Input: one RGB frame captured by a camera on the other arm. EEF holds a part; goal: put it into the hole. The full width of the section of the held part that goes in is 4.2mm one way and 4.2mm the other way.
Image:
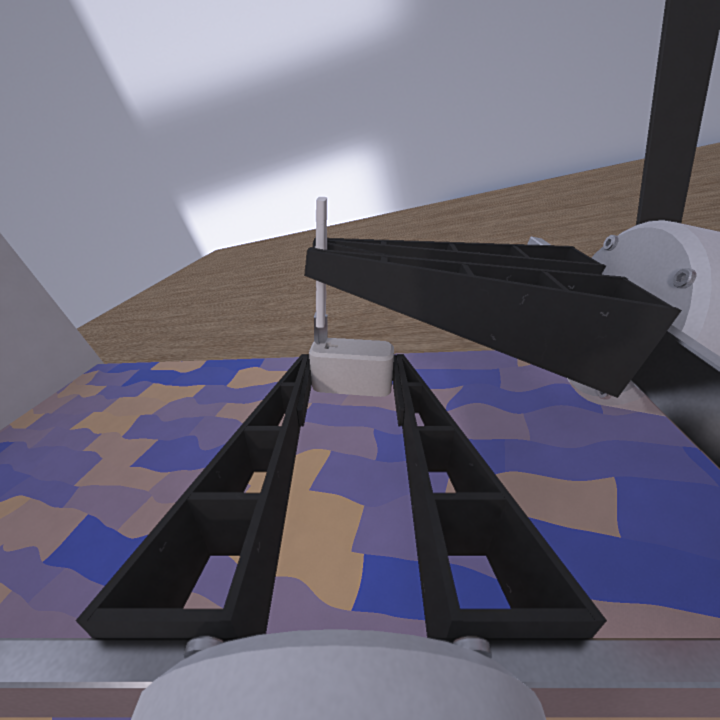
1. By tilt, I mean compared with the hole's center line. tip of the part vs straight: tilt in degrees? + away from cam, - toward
+2.4°
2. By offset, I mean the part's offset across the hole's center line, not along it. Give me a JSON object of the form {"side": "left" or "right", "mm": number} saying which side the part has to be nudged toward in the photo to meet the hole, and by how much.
{"side": "right", "mm": 4}
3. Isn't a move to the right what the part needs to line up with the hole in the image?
Yes
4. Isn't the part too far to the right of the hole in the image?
No
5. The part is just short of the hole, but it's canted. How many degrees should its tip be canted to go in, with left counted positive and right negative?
-3.5°
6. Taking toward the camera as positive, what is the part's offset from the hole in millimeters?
-2 mm
